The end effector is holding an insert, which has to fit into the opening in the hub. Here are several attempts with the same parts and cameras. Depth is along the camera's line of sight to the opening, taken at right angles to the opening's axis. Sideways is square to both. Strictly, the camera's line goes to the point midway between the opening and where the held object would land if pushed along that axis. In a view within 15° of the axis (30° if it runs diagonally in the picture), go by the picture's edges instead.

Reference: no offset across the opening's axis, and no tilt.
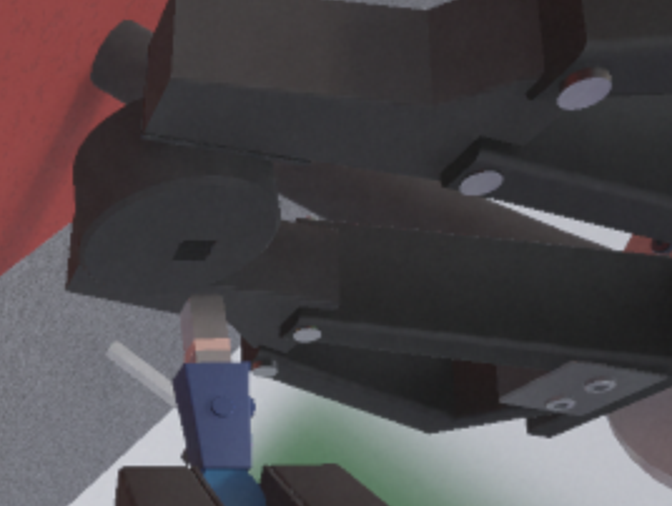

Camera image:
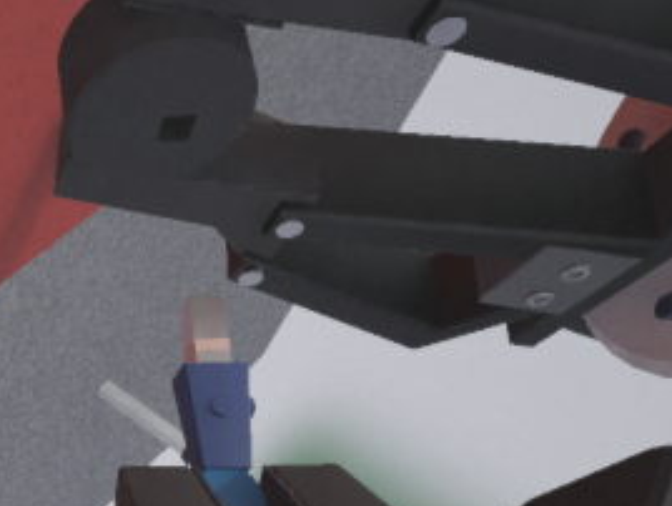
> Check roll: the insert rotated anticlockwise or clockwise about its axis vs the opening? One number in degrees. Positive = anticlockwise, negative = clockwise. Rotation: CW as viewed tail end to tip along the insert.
0
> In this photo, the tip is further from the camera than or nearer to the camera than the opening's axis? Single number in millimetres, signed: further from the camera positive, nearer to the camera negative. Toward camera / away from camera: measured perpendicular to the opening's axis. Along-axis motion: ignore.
3.5
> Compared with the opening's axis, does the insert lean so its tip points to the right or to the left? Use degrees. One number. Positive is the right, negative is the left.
2
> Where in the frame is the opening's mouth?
(176, 129)
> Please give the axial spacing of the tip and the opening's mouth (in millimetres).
29.9

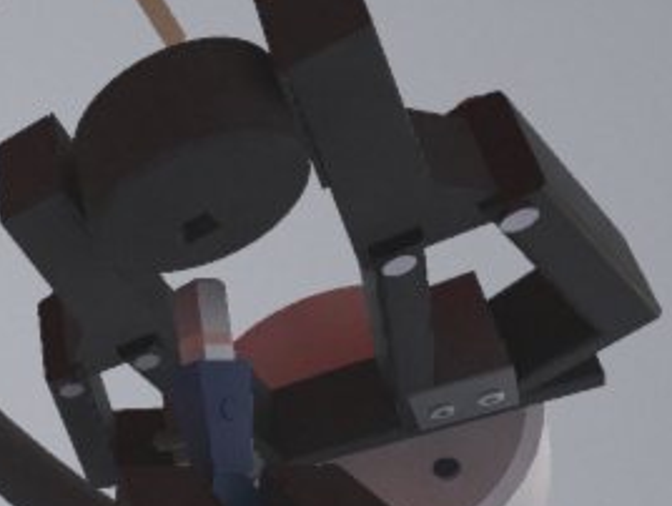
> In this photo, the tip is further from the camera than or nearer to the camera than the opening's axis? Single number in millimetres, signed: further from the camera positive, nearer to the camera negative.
0.5
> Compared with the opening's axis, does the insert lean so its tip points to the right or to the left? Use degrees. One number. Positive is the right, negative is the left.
7
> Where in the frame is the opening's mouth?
(197, 228)
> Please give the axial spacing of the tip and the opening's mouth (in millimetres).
8.1

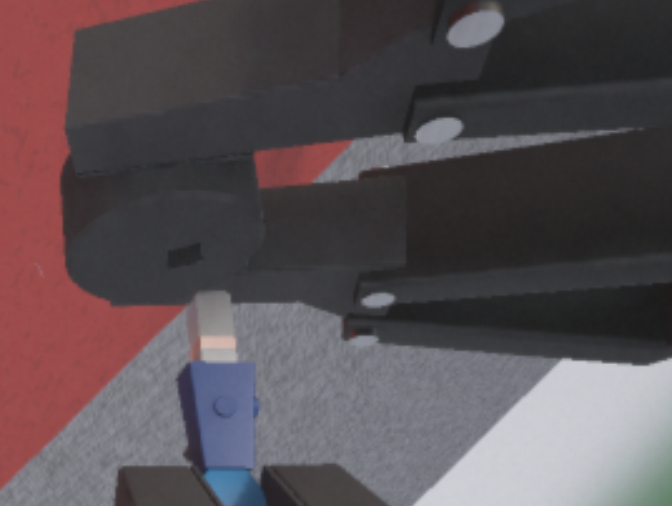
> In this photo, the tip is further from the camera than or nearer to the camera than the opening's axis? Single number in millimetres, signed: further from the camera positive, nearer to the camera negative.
-0.2
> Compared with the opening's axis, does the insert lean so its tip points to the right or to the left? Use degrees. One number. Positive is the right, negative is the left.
1
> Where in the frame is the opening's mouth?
(184, 257)
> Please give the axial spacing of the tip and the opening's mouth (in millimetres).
7.8

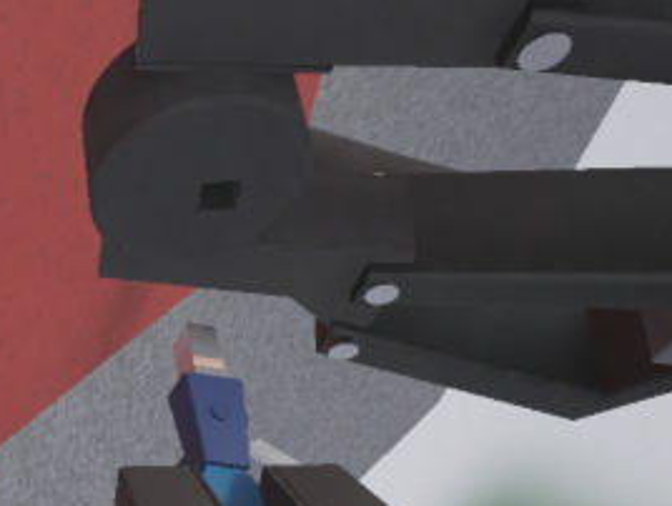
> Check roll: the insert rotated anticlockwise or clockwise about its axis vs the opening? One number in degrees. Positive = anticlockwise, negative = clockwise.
-20
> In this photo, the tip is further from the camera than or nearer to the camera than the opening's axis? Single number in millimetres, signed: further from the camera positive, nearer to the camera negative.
21.6
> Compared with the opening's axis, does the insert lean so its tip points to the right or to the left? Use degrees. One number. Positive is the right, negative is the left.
-2
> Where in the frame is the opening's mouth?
(218, 196)
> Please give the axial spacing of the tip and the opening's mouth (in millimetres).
6.0

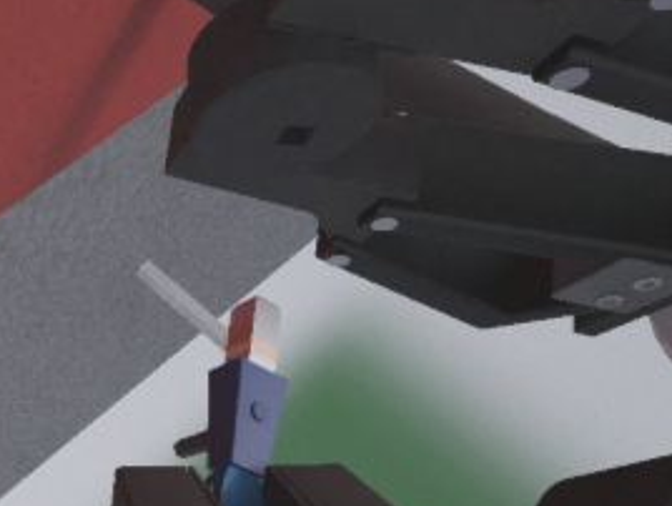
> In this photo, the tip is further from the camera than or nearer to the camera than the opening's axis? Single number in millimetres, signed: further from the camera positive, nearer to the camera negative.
-13.7
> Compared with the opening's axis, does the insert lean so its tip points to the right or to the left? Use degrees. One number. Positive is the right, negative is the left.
7
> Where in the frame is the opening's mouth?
(295, 136)
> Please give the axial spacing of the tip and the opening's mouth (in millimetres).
35.8

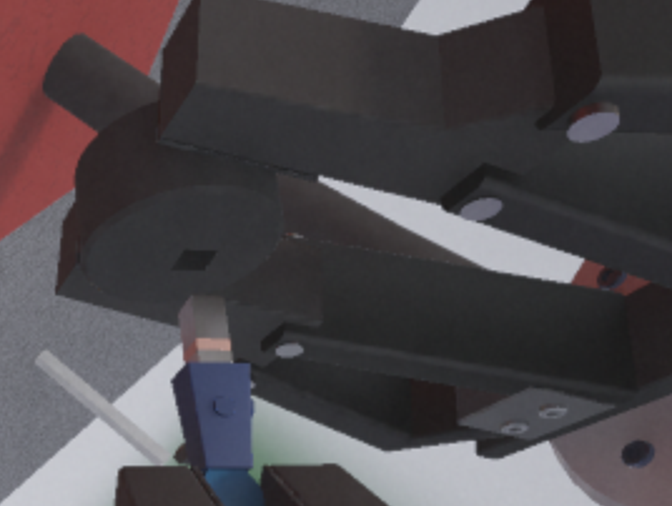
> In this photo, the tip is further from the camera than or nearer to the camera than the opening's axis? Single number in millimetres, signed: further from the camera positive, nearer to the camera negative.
0.0
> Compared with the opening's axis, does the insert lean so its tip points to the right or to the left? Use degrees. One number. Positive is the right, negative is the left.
0
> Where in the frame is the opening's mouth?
(194, 260)
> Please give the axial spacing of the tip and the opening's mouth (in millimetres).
7.0

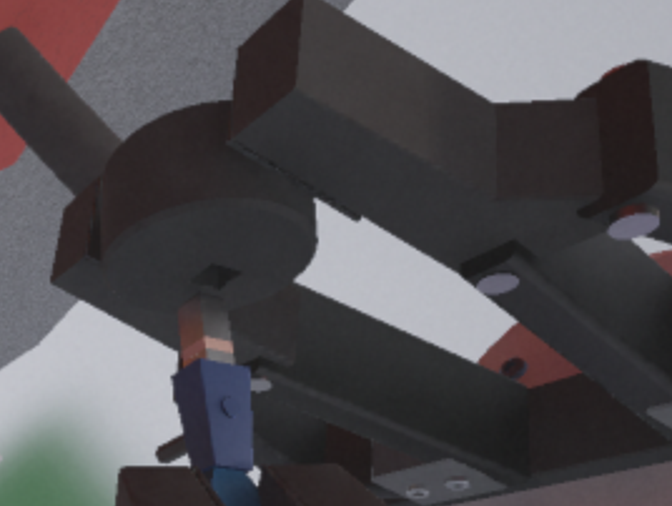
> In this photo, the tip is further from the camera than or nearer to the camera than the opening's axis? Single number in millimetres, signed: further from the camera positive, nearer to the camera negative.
2.5
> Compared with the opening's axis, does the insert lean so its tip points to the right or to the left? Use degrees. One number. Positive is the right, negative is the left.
-5
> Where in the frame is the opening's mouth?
(215, 277)
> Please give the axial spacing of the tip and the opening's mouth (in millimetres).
2.3
